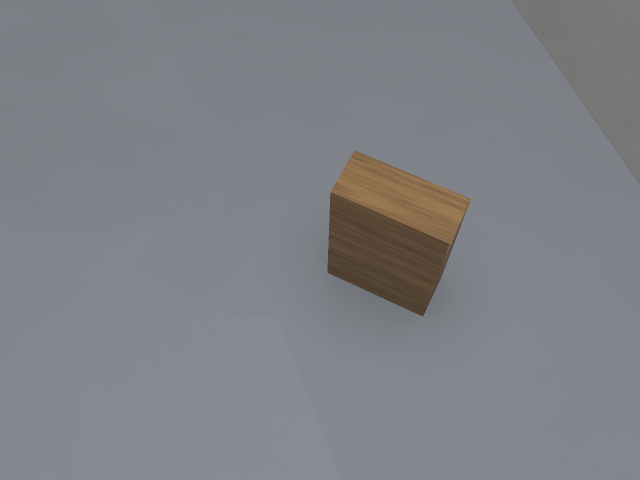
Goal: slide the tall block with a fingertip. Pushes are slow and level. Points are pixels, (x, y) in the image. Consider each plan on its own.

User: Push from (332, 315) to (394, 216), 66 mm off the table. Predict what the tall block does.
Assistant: It starts to tip over.

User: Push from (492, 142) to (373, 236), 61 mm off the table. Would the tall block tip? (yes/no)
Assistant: yes
